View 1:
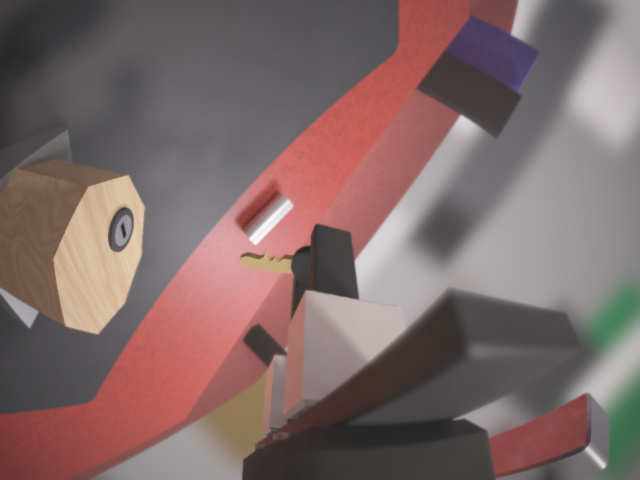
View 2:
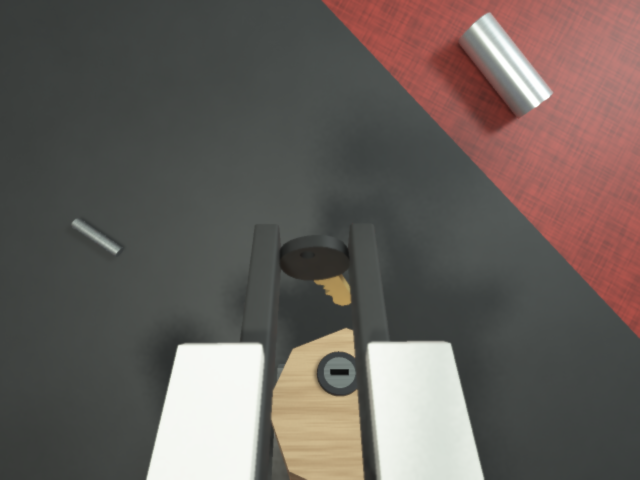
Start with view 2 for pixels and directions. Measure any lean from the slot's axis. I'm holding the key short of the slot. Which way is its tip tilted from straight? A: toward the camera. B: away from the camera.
B
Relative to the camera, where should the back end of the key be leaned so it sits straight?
Away from the camera
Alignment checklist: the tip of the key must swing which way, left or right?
left
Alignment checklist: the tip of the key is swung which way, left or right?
right
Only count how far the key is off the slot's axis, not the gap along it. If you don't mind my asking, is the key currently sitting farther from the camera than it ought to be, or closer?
farther
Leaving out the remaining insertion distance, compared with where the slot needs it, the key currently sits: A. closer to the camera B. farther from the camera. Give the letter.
B
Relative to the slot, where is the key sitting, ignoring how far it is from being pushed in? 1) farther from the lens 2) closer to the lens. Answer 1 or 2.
1
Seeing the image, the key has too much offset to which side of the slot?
The left
